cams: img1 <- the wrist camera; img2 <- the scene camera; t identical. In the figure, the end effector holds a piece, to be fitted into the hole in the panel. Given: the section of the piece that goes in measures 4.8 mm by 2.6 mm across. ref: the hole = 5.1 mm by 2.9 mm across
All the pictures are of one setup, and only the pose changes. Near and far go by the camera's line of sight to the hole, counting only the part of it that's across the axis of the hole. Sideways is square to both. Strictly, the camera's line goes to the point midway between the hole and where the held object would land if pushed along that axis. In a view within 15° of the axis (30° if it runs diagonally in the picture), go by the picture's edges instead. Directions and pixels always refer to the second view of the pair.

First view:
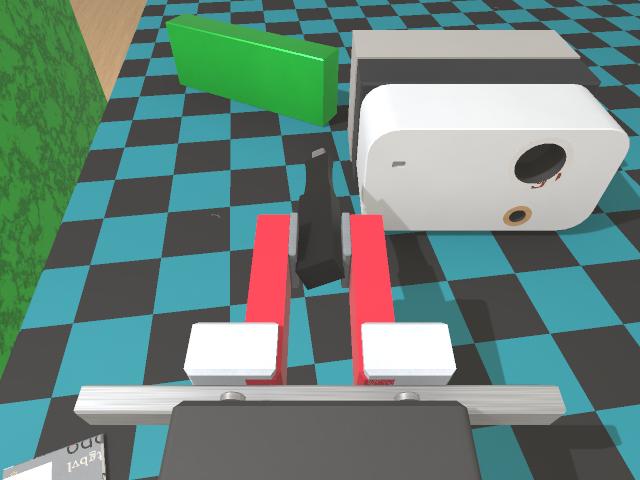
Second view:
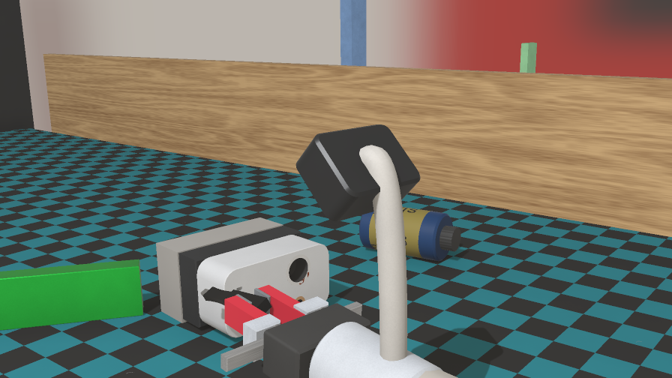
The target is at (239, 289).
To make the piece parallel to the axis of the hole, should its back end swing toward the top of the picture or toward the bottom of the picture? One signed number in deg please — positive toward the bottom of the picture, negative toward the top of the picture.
+6
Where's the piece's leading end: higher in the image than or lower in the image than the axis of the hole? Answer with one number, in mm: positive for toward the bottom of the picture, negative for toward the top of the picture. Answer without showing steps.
+12.1
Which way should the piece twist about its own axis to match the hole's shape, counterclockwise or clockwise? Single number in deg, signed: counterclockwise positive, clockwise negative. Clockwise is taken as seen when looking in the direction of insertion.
-24

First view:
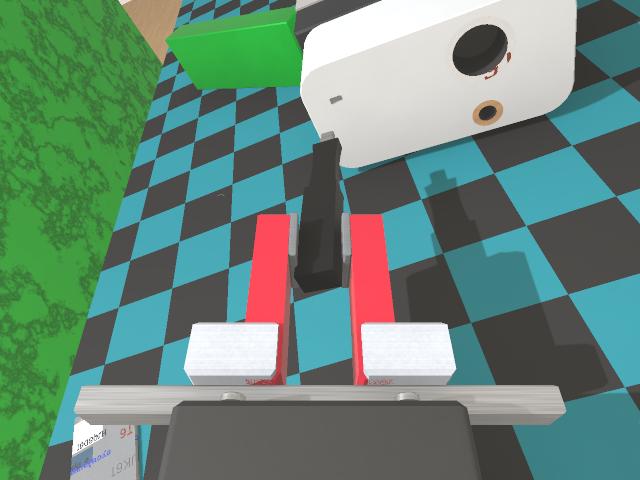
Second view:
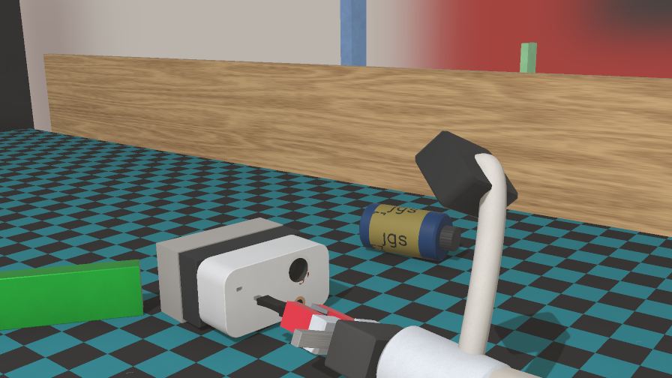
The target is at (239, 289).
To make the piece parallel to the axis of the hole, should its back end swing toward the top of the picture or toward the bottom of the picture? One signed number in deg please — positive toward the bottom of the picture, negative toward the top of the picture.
+2
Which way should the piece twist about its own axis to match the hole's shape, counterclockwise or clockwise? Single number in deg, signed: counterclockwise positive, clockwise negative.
+1

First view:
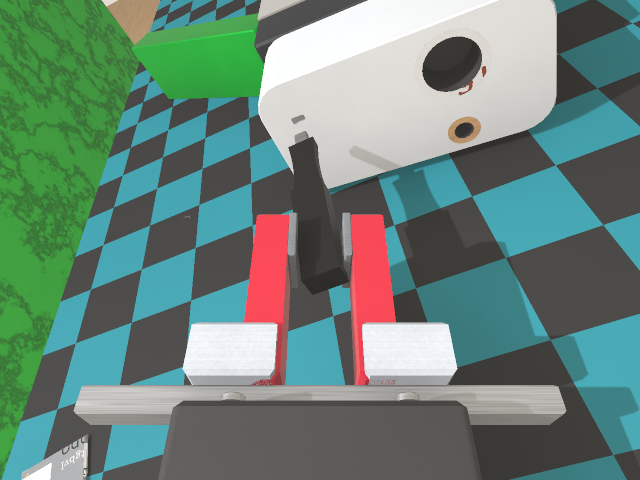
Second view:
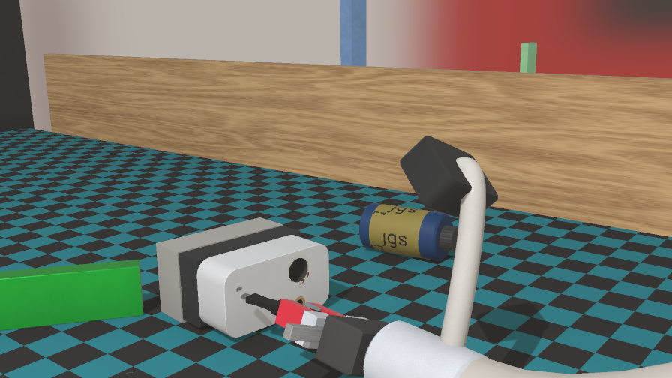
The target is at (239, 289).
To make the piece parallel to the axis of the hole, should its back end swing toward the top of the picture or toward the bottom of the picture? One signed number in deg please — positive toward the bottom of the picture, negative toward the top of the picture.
+5
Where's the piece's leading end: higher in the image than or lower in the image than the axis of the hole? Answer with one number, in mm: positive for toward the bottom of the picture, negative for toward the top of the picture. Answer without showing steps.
+2.7
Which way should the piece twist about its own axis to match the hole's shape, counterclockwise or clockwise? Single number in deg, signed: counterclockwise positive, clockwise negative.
-1

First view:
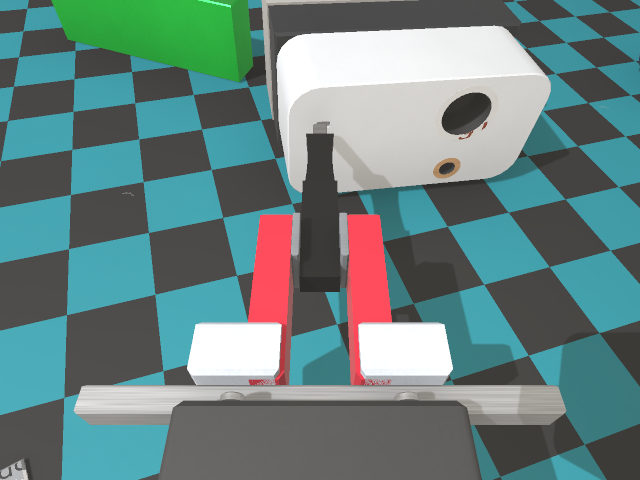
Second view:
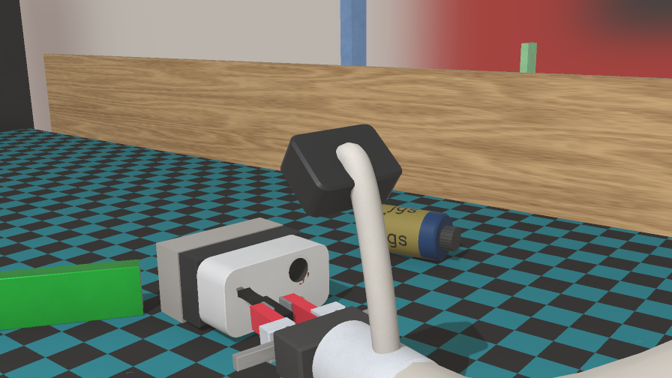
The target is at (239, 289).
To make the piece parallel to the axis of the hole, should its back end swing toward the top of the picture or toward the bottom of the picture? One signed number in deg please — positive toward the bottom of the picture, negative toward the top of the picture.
-5
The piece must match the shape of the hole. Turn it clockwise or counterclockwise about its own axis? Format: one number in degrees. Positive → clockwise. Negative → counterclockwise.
+2

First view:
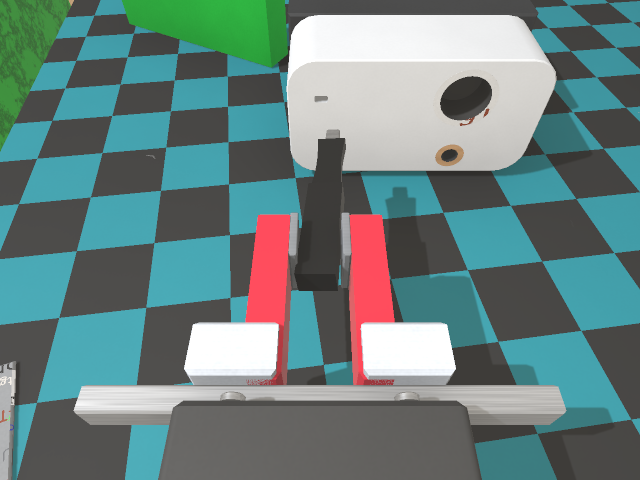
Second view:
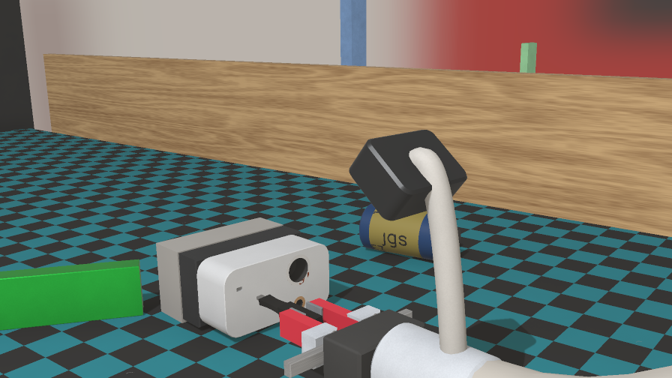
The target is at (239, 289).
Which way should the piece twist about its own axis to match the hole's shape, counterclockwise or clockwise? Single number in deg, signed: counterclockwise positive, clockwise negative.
-7
